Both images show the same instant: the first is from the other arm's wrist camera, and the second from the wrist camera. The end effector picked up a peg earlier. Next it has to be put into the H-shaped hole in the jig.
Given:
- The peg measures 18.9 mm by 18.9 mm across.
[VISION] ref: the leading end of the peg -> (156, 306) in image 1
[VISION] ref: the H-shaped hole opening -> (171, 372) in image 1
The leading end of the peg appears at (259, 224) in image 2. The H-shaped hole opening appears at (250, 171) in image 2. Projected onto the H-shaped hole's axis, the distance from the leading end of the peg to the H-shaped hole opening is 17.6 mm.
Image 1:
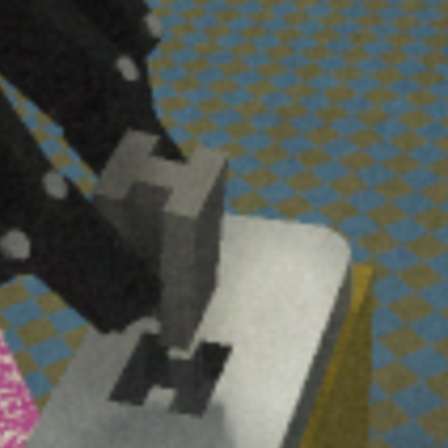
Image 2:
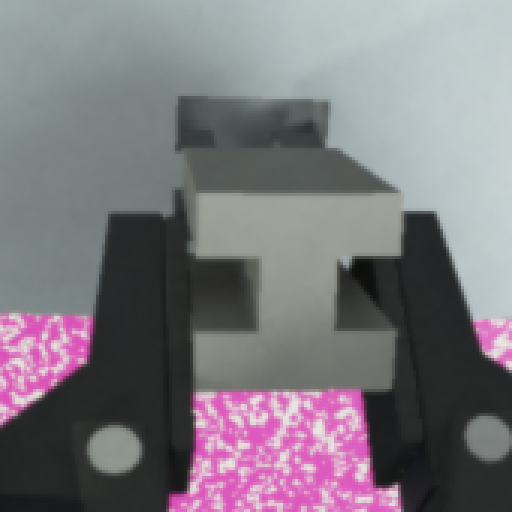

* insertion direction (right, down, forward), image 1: [0.12, 0.65, 0.75]
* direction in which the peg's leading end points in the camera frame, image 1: [-0.05, 0.63, 0.78]
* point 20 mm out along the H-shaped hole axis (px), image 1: (157, 300)

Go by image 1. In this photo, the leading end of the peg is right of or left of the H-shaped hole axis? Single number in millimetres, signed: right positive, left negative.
-0.4

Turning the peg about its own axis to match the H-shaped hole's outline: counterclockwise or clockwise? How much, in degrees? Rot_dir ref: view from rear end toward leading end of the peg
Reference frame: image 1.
1° clockwise
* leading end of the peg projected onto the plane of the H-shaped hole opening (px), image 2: (244, 177)
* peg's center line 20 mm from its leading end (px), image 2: (280, 263)
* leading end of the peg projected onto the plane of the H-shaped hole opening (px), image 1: (168, 369)

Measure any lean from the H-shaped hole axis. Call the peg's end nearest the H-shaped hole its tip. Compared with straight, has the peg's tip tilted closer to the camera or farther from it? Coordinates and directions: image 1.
Farther from the camera.
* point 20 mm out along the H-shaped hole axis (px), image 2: (268, 225)

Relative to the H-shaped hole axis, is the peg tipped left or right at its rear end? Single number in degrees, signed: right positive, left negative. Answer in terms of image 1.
9
